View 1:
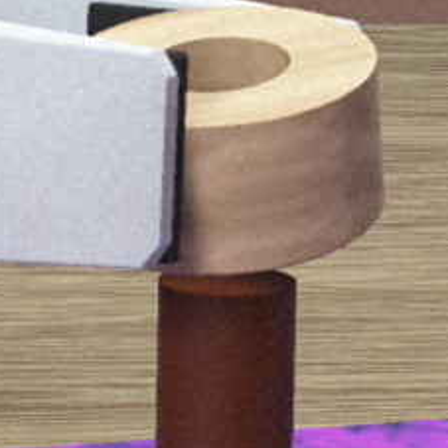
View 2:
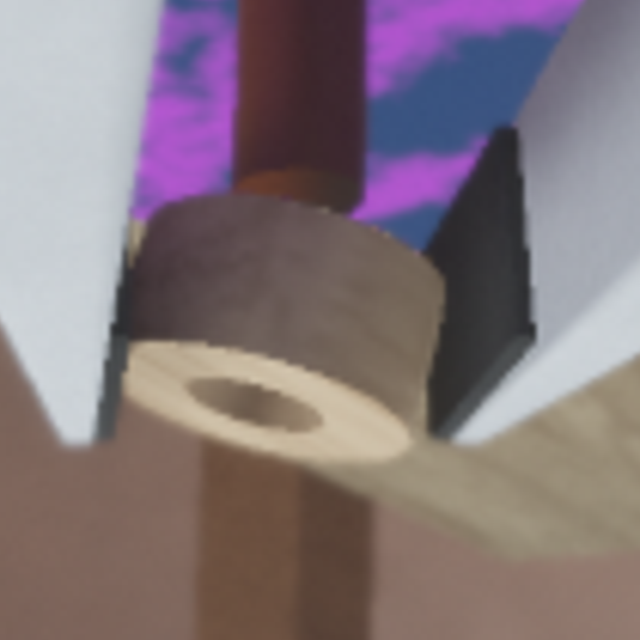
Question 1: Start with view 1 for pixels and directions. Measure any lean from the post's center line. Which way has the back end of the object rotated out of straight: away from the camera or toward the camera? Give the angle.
Toward the camera, 12°
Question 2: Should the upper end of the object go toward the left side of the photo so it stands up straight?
No
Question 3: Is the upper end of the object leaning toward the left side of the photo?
Yes
